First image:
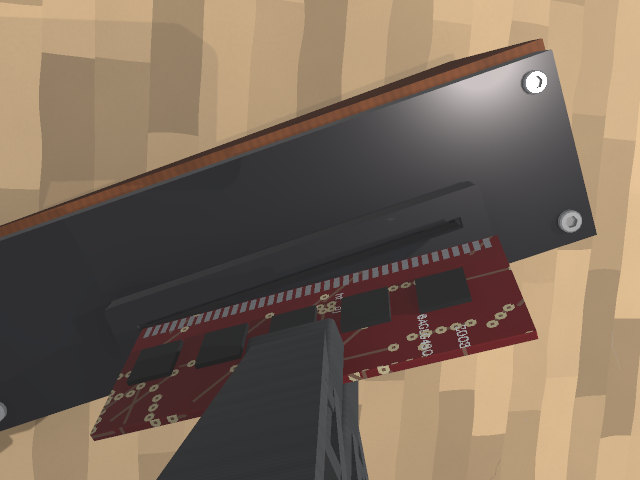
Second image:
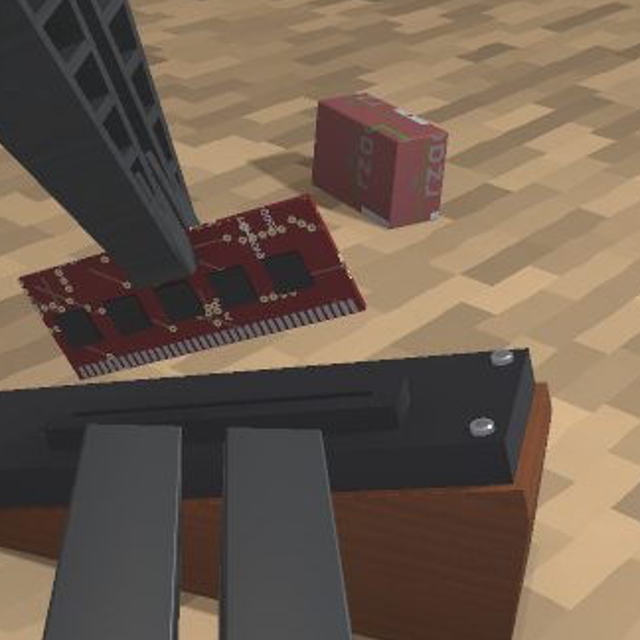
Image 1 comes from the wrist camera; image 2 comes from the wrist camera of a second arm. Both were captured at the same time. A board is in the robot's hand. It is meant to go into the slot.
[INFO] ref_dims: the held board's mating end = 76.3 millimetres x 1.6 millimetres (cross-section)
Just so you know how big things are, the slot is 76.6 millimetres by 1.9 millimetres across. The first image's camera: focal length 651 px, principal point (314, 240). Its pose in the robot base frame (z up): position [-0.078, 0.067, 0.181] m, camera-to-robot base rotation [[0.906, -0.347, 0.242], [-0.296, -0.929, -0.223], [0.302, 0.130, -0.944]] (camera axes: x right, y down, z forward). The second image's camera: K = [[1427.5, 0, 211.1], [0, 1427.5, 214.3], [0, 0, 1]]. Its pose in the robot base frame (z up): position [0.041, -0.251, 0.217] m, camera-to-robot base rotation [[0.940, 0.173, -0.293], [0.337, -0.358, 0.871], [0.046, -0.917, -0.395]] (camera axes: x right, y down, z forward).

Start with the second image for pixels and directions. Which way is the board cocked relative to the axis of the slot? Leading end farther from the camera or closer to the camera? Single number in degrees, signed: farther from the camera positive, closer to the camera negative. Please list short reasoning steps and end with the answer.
Leading end at (217, 345)
10 mm back along its center line: (198, 312)
If it were straight, that would be at (207, 306)
The difference has a component of 1.9 px closer to the camera
At about 1.55 px/mm, that's 1.9 / 1.55 = 1.2 mm
Its rear end leans asin(1.2 / 10) = 7° that way, so its leading end points farther from the camera
Answer: 7
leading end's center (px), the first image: (310, 287)
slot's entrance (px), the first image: (298, 277)
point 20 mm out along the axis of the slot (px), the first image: (297, 306)
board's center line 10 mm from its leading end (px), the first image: (307, 315)
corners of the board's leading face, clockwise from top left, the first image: (149, 326), (488, 236), (490, 243), (152, 332)
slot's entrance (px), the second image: (217, 403)
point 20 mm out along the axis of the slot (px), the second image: (197, 327)
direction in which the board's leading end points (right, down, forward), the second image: [0.44, 0.80, 0.41]
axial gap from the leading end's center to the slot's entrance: 14.4 mm
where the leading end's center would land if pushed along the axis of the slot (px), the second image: (231, 400)
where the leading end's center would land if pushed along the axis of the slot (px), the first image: (309, 267)
